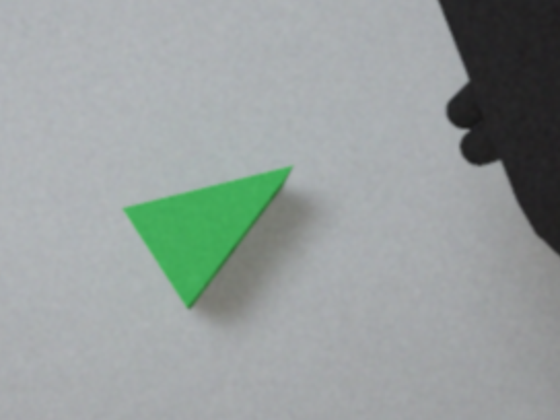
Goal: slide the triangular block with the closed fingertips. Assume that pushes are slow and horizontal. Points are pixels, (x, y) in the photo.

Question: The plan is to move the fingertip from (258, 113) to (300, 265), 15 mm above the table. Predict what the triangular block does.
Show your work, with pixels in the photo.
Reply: In the photo, it goes mostly down.
The center of mass is at (202, 233).
The push's line passes right of the center of mass.
Pushing down, right of the center of mass, turns it clockwise.
Answer: It slides, and turns clockwise by about 60° (seen from above).
